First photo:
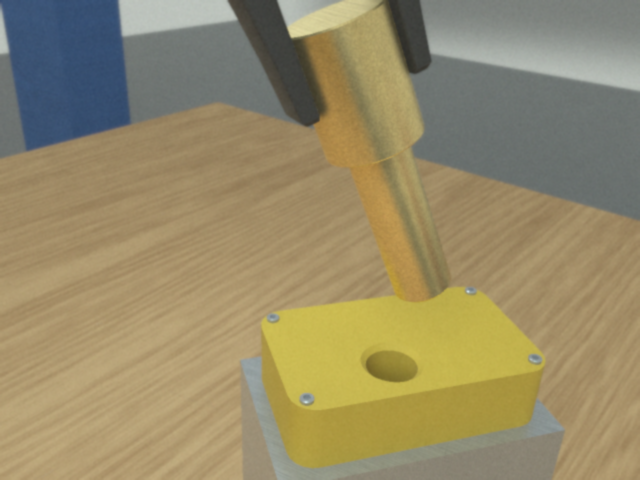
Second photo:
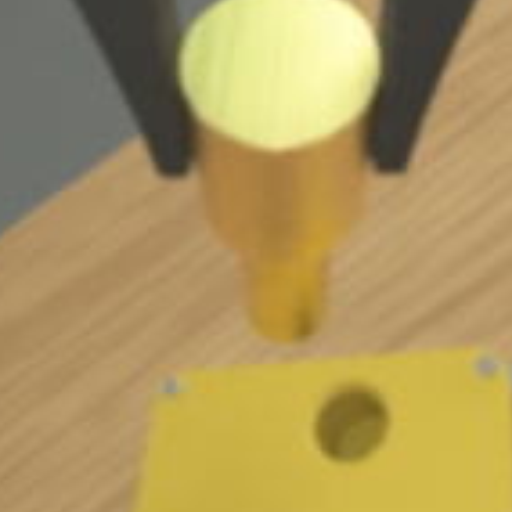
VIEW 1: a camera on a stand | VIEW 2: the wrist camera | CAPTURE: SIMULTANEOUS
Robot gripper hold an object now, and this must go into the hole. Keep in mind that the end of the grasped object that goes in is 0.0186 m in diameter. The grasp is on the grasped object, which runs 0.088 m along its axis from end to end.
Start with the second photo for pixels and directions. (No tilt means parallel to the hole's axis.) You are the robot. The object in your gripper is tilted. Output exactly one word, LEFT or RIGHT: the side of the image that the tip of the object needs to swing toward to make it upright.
RIGHT
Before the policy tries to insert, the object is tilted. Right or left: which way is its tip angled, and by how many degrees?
Left, 21 degrees
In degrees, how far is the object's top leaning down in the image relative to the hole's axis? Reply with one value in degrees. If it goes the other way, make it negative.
6
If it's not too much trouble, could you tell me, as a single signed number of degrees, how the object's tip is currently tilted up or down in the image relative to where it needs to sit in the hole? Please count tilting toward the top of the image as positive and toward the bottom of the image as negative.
+6°
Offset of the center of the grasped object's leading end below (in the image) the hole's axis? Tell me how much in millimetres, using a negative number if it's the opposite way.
-13
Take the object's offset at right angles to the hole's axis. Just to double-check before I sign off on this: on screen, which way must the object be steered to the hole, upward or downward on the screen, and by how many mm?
Downward, 13 mm
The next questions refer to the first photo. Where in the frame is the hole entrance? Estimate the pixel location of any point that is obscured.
(392, 361)
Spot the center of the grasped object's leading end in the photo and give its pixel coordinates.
(423, 286)
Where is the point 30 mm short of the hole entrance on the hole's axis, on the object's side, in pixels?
(399, 291)
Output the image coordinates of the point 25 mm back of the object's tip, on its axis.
(401, 221)
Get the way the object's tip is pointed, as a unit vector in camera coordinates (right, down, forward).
[0.34, 0.82, 0.47]
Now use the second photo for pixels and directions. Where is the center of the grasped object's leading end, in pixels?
(286, 306)
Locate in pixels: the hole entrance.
(346, 422)
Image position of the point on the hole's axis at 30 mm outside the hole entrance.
(303, 375)
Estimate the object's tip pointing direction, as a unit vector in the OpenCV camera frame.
[0.01, 0.49, 0.87]
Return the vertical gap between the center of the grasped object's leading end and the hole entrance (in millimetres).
39
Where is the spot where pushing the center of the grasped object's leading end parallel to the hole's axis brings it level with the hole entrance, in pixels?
(342, 375)
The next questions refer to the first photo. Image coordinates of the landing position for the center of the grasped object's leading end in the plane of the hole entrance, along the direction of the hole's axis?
(411, 383)
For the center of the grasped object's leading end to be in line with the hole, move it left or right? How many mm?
7 mm left
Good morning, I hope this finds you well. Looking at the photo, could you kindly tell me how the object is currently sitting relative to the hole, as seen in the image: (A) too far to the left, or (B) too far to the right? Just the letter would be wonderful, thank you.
B
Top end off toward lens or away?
toward
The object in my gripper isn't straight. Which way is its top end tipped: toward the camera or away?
Toward the camera.
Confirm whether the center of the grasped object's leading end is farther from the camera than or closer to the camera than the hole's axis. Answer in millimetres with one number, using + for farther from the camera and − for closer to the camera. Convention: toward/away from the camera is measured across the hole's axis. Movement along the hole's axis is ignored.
-11
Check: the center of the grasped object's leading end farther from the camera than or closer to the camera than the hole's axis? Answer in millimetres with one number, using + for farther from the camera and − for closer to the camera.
-11
